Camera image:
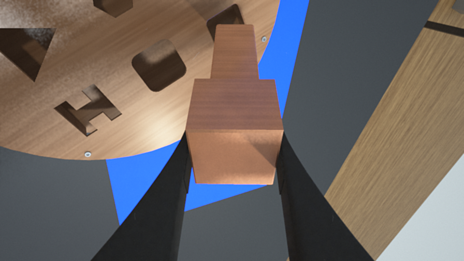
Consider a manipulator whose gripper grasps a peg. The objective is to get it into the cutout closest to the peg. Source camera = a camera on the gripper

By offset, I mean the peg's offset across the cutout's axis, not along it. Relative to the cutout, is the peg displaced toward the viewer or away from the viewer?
Toward the viewer

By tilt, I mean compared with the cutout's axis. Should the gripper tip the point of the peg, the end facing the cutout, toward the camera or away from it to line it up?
Toward the camera

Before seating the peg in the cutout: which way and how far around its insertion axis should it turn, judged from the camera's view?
counterclockwise 20.9°

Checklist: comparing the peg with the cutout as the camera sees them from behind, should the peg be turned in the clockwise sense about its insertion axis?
No

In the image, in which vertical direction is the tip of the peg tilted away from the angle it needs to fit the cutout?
Up

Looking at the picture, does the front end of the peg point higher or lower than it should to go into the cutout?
higher

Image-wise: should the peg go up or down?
Up

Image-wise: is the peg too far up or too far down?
Too far down
